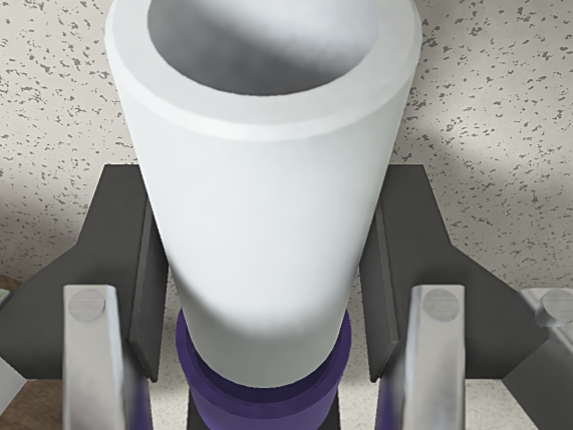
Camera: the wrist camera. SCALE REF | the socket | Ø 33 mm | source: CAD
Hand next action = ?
It's lined up and straight, so guide it straight in.
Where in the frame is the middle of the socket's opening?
x=263, y=328
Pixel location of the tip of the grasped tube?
x=264, y=312
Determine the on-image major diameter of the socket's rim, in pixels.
146 px
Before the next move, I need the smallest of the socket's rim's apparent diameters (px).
136 px
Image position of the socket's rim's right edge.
x=336, y=328
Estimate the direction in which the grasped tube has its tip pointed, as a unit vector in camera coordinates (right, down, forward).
[0.00, 0.53, 0.85]
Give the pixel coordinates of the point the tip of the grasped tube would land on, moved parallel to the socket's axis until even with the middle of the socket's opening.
x=264, y=328
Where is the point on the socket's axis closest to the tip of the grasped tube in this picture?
x=263, y=312
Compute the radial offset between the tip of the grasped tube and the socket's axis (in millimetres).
0 mm
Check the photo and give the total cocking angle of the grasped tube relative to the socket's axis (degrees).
0 deg
